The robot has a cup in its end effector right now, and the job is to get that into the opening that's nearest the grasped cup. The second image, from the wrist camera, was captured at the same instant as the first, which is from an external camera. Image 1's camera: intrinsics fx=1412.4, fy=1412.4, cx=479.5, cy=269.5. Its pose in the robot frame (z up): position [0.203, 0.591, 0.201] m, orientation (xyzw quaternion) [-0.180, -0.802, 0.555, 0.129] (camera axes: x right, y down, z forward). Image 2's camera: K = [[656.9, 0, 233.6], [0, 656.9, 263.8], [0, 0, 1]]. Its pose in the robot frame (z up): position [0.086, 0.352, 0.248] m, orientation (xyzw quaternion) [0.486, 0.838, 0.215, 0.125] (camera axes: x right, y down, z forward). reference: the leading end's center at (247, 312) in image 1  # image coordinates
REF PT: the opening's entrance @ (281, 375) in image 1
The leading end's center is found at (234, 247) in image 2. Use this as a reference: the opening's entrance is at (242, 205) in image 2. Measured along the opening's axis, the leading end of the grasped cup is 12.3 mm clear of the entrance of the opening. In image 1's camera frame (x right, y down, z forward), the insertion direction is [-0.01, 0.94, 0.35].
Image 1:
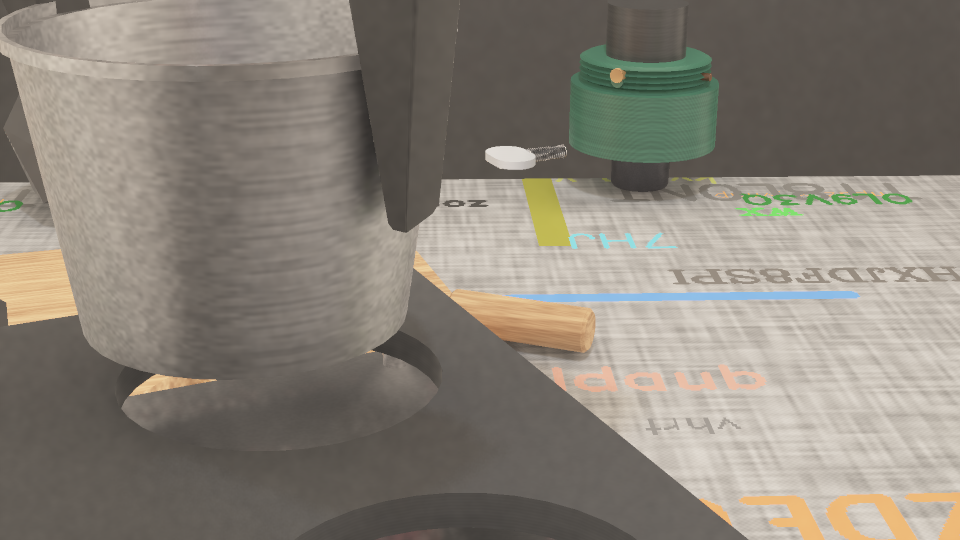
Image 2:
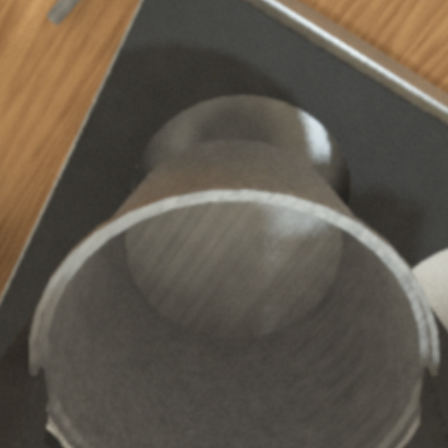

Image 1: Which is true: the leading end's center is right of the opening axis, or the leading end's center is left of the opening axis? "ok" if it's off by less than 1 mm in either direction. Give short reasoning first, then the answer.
Leading end at (247, 312), opening at (281, 375)
Gap along the axis ≈ 12.3 mm
Pushed straight in, it lands at (251, 382)
Its miss has a component of 30.1 px left
Scale that way ≈ 6.19 px/mm
Offset = 30.1 / 6.19 = 4.9 mm
Answer: Left
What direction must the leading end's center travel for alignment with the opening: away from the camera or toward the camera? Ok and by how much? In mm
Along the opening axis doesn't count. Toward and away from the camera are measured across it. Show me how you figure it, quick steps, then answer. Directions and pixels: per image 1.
Image 1: leading end at (247, 312), opening at (281, 375)
Image 2: leading end at (234, 247), opening at (242, 205)
Let g be the gap along the axis, d the offset away from image 1's camera, and s the offset to the right in image 1
s ≈ -4.9 mm
In image 1 it looks 10.3 mm out along the axis: 0.91 g + 0.42 d = 10.3
In image 2 it looks 9.4 mm out along the axis: 0.4 g - 0.68 d - 0.62 s = 9.4
Solving: g = 12.3 mm, d = -2.1 mm
Answer: 2.1 mm away
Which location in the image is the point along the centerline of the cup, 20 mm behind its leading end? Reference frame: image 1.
(240, 192)
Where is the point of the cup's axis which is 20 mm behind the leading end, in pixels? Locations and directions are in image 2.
(234, 293)
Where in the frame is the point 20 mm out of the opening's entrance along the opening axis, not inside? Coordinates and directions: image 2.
(243, 243)
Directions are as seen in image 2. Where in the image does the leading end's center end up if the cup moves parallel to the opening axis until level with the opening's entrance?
(234, 224)
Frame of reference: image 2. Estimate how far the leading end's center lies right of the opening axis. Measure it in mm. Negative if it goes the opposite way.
-2.1
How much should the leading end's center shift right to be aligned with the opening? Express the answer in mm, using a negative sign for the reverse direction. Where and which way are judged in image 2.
2.1
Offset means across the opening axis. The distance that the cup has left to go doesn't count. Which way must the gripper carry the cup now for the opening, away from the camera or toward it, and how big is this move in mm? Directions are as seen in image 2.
Toward the camera, 4.9 mm.
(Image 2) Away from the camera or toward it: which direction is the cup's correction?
Toward the camera.
